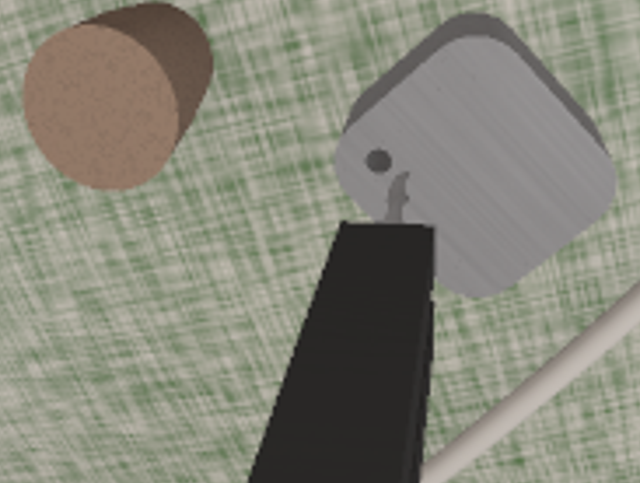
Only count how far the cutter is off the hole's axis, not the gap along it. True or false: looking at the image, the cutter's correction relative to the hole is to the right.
False
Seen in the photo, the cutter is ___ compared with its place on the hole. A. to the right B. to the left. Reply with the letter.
A
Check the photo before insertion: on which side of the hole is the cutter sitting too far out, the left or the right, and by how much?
The right, 4.5 mm
